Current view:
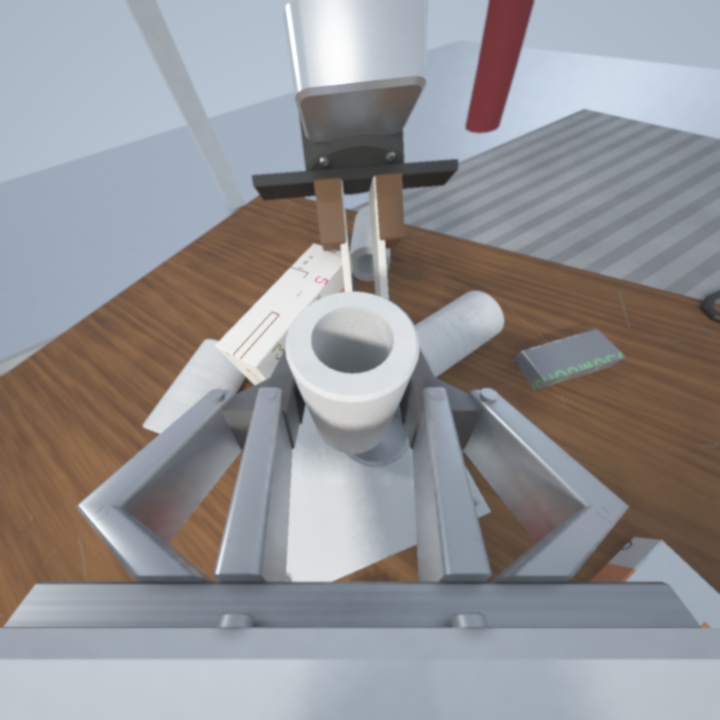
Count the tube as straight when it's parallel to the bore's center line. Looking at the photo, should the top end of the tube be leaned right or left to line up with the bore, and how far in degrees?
Left, 5.8°

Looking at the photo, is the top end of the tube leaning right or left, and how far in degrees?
Right, 5.8°

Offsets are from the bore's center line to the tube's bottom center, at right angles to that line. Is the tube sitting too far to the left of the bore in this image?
Yes

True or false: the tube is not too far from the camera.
False

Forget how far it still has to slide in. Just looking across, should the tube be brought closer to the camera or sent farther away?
closer
